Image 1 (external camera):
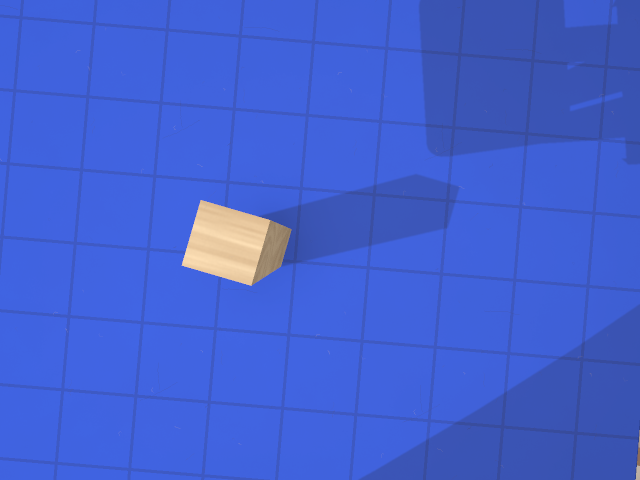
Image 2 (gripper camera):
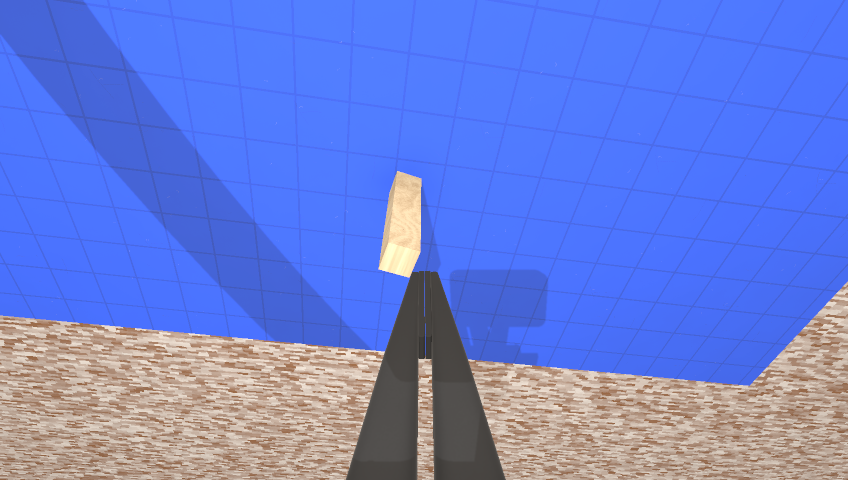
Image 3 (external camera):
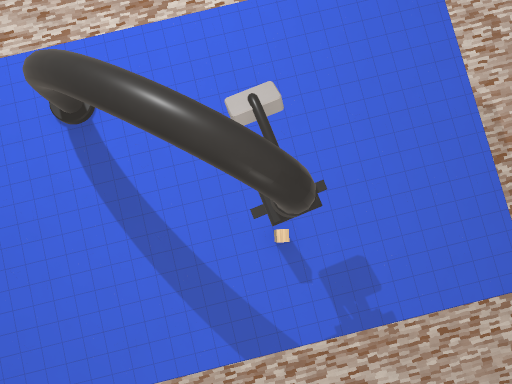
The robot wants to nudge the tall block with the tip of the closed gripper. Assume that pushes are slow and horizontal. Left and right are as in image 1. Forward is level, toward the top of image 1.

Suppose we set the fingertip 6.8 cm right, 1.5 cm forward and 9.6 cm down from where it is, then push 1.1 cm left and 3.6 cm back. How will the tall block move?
It starts to tip over.

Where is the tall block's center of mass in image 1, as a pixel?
(251, 242)
